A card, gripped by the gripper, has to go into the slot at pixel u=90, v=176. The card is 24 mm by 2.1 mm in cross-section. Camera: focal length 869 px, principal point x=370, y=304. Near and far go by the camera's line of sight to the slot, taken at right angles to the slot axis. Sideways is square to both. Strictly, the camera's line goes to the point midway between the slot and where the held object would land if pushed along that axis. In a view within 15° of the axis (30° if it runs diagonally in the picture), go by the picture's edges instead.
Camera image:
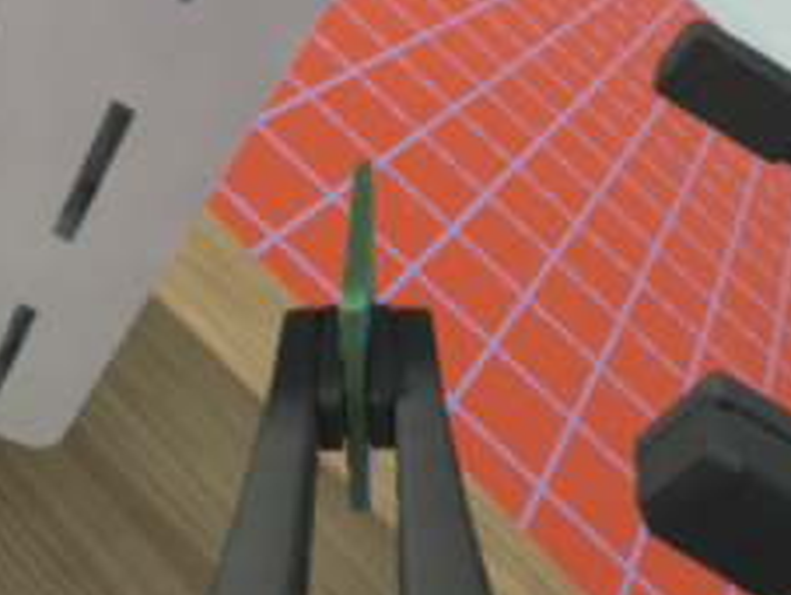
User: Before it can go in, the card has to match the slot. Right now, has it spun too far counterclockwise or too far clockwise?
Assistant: counterclockwise
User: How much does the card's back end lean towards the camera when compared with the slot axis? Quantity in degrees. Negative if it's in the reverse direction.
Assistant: 12
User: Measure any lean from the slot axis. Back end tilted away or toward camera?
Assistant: toward
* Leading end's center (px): x=366, y=251
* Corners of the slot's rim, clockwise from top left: x=112, y=98, x=136, y=112, x=71, y=244, x=50, y=233
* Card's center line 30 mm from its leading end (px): x=357, y=406
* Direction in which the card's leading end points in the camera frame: [0.03, -0.54, 0.84]
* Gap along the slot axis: 3.3 mm
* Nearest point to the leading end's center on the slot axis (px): x=80, y=192
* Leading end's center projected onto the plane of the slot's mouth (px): x=370, y=235
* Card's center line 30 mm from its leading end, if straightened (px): x=323, y=442
